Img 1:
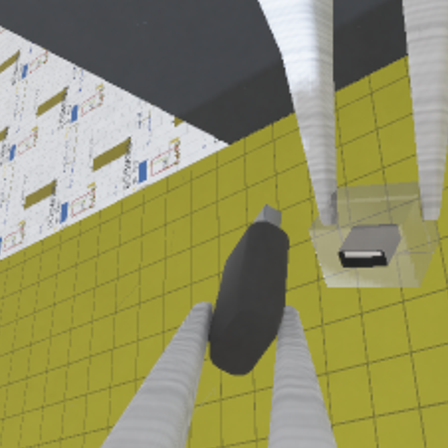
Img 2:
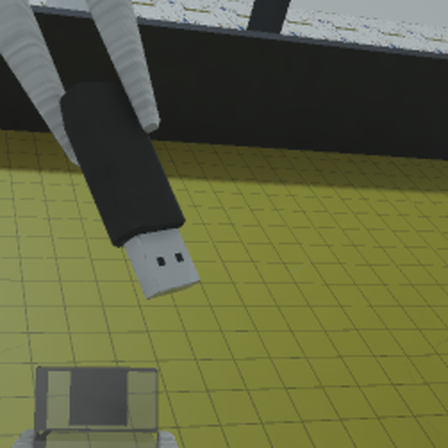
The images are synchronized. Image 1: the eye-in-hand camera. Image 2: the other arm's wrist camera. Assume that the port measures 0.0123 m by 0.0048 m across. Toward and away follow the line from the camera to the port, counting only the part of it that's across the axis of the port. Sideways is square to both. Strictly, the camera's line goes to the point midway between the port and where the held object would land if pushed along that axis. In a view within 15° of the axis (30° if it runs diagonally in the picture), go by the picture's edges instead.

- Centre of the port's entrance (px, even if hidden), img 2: (99, 369)
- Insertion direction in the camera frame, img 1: [0.41, -0.43, 0.80]
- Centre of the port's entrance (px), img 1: (362, 259)
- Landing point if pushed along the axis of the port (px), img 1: (285, 197)

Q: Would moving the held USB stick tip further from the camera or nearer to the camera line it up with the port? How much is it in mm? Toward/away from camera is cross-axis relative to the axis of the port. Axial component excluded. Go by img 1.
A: Further, 3 mm

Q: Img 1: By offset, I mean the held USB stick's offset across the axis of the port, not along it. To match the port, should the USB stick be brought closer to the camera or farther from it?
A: Farther
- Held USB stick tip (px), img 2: (174, 290)
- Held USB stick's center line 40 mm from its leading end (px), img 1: (245, 329)
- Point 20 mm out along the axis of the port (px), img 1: (334, 309)

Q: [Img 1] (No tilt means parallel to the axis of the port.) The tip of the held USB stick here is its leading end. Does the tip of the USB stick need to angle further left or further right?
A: Further right
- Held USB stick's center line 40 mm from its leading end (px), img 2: (98, 111)
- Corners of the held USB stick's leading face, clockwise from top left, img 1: (265, 203), (282, 212), (255, 251), (239, 242)

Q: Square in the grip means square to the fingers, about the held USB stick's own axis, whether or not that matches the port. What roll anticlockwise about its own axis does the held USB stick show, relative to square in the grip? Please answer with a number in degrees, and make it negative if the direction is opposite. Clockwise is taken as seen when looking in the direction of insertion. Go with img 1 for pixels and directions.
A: -30

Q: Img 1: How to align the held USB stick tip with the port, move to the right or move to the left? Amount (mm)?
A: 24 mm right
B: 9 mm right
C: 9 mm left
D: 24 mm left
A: A
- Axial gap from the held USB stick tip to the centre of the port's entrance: 14 mm
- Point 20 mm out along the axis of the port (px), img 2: (101, 279)

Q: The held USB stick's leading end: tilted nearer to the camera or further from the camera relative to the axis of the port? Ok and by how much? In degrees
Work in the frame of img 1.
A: Further, 17°

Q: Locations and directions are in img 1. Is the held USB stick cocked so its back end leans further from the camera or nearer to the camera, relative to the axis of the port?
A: Nearer
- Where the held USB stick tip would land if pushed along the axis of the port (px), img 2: (174, 364)
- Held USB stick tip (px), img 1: (260, 227)
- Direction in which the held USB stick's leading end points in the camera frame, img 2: [0.38, 0.91, -0.17]

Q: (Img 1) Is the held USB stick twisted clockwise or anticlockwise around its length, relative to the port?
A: Anticlockwise

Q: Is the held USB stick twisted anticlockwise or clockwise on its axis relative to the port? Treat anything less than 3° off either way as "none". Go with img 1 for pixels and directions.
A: Anticlockwise

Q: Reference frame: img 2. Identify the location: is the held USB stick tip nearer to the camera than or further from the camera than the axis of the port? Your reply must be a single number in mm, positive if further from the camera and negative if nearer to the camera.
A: -19

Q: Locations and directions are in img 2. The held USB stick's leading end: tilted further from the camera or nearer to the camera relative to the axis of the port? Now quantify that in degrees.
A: Further, 1°

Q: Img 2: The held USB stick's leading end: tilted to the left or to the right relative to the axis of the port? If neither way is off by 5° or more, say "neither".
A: Right
